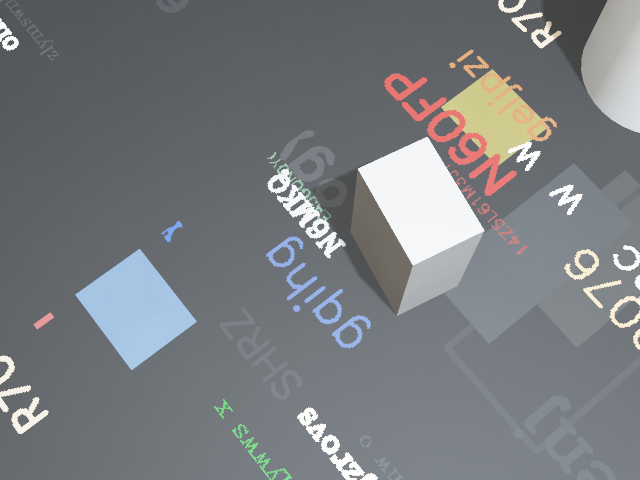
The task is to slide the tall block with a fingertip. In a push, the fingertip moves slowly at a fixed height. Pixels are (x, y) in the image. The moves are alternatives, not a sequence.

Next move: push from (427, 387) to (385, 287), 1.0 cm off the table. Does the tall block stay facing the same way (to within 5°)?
No.

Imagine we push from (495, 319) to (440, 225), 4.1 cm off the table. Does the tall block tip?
No
